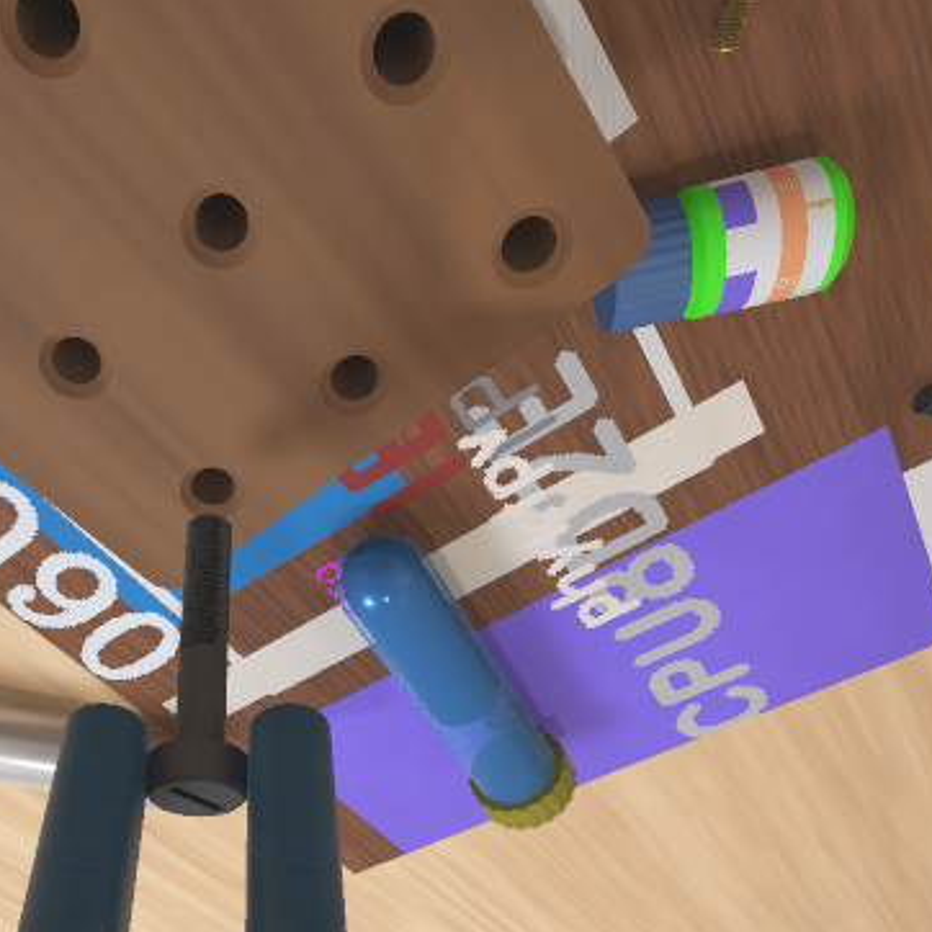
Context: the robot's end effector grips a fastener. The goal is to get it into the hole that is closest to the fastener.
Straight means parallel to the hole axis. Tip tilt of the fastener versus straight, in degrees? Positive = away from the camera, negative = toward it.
-14°
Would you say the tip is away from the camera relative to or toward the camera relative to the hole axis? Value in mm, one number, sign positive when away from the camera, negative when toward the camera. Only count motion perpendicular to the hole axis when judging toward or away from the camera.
-3
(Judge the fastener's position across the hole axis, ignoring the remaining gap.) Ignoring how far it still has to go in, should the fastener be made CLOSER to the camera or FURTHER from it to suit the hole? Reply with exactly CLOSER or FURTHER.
FURTHER
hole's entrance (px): (212, 492)
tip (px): (209, 527)
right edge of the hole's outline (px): (234, 494)
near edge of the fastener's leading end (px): (210, 512)
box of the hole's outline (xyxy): [190, 473, 234, 511]
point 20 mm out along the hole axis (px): (206, 585)
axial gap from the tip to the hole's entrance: 11 mm
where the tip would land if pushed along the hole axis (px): (212, 476)
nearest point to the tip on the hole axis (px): (209, 543)
